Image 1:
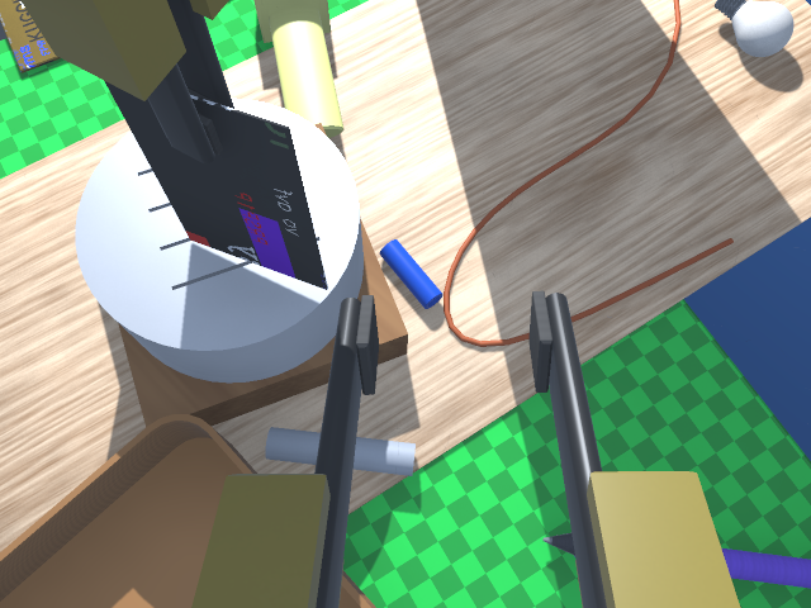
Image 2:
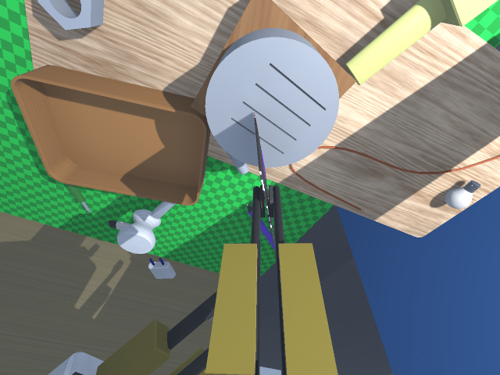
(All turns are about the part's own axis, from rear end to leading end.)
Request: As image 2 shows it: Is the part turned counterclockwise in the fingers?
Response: Yes
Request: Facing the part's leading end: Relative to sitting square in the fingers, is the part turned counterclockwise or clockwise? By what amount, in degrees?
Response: Clockwise, 7°
